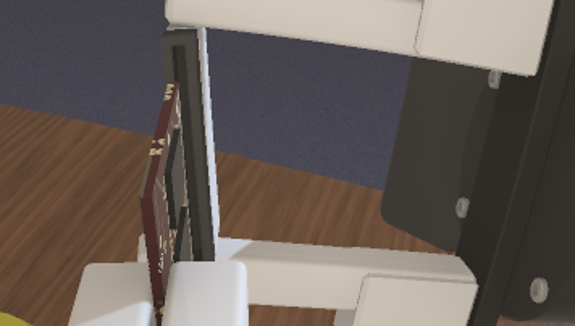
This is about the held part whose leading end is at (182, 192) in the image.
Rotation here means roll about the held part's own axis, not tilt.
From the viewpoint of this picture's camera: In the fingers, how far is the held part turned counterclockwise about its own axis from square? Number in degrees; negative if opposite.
0
